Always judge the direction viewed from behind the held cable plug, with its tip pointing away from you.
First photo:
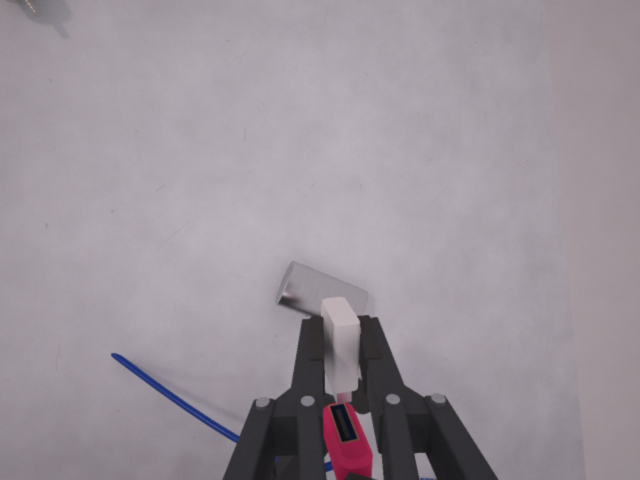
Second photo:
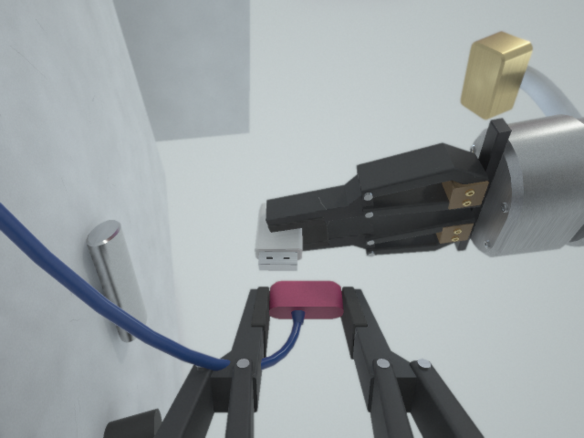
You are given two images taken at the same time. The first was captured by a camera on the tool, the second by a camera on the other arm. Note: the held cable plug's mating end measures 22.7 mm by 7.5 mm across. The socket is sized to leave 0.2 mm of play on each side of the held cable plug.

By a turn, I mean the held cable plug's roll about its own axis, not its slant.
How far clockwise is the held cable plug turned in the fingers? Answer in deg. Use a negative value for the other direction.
-13
